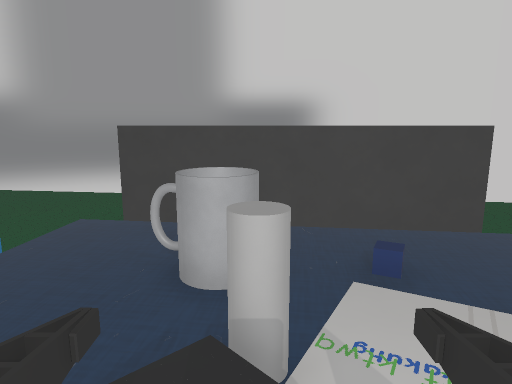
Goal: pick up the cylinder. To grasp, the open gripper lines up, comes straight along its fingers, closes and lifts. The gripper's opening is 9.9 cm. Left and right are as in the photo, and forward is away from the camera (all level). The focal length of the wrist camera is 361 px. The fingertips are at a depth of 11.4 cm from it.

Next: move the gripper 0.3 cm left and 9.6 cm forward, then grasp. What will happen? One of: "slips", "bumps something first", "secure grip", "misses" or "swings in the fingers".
slips
